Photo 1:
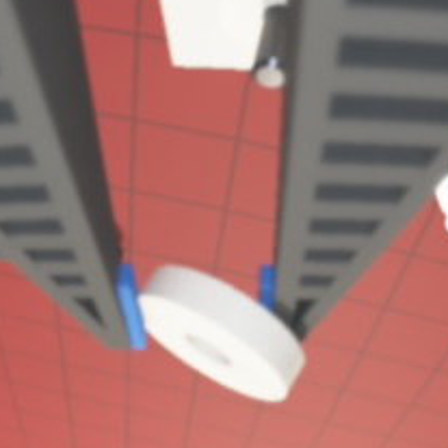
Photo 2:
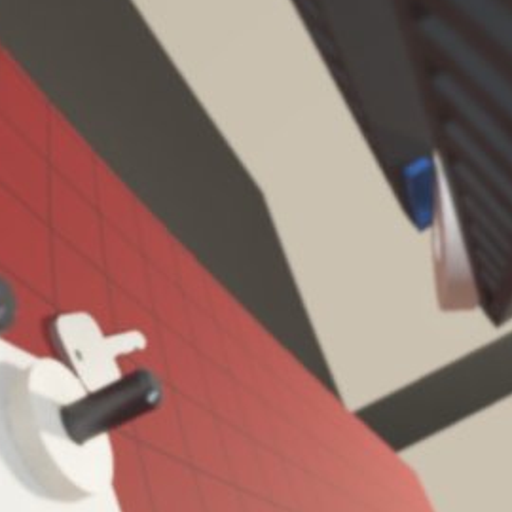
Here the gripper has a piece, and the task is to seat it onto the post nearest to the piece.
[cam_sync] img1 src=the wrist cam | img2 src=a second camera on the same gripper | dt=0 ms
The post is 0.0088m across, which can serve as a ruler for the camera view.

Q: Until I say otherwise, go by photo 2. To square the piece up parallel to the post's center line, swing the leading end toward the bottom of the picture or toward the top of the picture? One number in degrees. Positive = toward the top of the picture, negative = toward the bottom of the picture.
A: -21.7
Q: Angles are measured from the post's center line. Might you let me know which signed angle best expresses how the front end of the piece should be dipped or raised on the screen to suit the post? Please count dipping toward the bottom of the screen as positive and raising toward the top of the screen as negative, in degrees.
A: +21.7°
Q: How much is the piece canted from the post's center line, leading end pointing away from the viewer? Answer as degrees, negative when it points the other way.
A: +3.7
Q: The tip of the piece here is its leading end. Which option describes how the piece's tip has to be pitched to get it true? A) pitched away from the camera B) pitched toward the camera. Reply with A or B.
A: B
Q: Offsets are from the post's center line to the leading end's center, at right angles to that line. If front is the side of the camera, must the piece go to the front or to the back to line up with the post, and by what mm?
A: To the back, 2 mm.
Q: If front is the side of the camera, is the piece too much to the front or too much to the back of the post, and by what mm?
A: Too much to the front, 2 mm.
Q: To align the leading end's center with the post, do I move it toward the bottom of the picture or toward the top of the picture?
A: down
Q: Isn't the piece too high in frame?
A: Yes
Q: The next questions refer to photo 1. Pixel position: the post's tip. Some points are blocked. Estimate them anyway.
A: (269, 77)
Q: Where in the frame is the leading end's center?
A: (227, 319)
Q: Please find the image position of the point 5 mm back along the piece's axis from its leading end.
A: (212, 343)
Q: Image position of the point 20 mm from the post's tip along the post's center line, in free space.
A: (256, 143)
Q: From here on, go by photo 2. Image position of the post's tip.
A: (156, 384)
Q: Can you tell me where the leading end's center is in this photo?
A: (436, 236)
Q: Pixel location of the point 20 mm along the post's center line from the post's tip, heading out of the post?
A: (244, 341)
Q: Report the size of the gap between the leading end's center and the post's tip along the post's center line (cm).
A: 6.2
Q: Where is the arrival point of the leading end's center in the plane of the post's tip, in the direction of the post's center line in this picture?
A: (147, 372)
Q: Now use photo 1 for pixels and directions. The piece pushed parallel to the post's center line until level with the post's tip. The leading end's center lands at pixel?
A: (277, 68)
